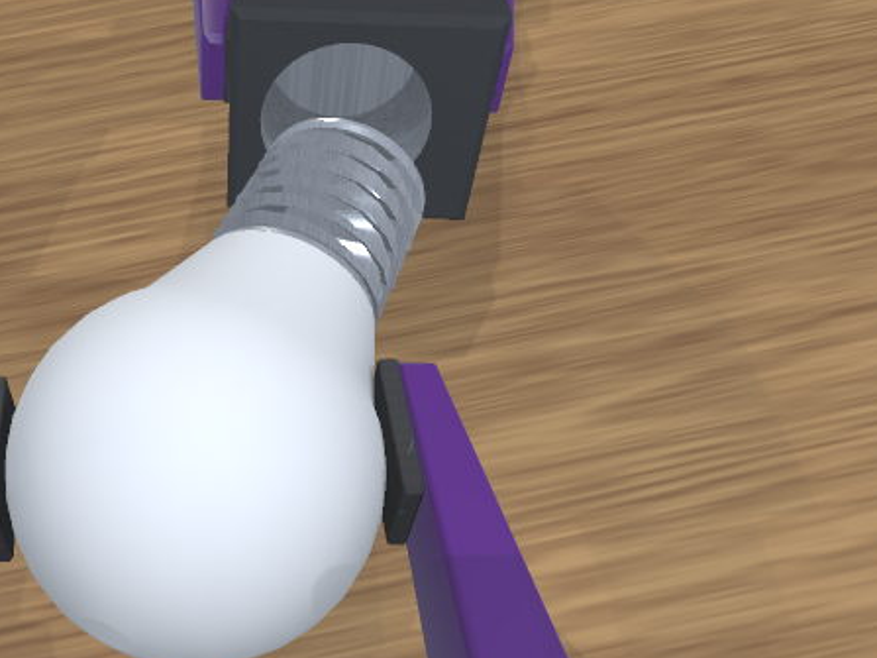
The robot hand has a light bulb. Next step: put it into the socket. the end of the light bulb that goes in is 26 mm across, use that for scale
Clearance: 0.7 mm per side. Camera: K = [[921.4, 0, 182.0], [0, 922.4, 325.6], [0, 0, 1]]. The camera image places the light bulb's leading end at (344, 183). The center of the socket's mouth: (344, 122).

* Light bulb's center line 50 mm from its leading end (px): (209, 440)
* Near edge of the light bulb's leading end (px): (339, 119)
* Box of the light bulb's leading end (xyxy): [272, 119, 421, 242]
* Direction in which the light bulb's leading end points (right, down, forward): [0.43, -0.71, 0.56]
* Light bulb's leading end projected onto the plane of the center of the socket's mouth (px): (343, 133)

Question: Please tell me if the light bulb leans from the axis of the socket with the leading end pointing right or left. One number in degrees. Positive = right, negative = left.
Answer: +19.9

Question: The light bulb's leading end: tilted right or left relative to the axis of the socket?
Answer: Right

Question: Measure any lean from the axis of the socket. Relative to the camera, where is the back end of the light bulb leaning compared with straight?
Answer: Away from the camera

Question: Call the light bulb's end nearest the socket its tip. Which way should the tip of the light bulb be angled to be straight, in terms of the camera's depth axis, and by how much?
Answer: Away from the camera, 5.8°

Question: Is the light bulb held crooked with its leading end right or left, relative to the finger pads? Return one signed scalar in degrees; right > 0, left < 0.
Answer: +27.0

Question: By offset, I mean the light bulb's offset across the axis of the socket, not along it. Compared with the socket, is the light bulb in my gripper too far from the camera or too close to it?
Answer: It's too far from the camera.
